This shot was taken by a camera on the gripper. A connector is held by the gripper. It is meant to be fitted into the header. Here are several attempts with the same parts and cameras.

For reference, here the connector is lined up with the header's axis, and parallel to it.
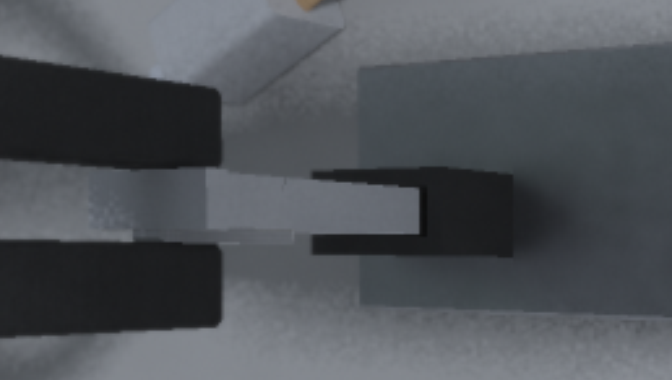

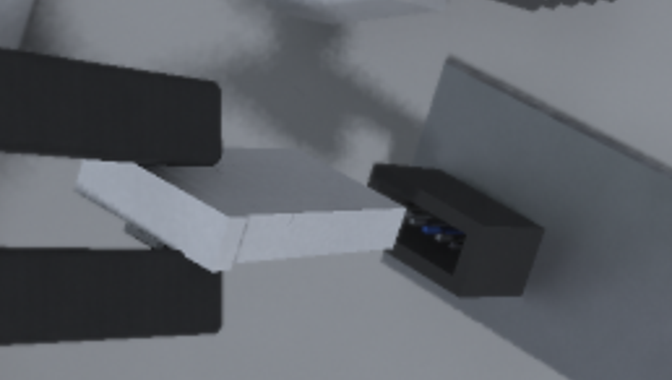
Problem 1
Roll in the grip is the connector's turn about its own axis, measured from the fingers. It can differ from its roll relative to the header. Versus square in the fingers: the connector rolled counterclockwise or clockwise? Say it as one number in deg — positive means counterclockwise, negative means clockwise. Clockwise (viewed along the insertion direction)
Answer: -26

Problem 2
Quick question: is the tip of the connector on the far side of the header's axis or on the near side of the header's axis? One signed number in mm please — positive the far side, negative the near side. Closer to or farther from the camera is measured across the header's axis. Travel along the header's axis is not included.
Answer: -5

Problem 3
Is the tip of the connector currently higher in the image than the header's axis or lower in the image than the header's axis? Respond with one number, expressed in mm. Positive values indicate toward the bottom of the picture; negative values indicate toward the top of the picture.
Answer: -3

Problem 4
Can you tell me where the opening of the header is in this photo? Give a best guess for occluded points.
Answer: [415, 228]

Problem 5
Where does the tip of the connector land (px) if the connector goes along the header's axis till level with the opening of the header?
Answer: [445, 204]

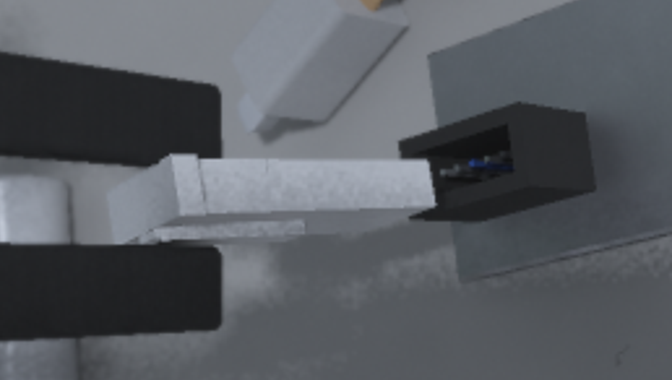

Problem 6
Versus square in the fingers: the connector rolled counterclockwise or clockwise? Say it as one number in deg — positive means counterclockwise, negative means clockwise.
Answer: 10

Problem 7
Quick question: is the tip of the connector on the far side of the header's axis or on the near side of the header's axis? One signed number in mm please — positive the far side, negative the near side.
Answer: -1

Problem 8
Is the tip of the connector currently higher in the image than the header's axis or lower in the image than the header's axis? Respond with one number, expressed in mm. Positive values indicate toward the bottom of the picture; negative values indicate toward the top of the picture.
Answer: 4

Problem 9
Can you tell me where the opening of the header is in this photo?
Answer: [461, 162]

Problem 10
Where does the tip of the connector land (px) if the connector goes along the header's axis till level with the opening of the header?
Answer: [465, 201]
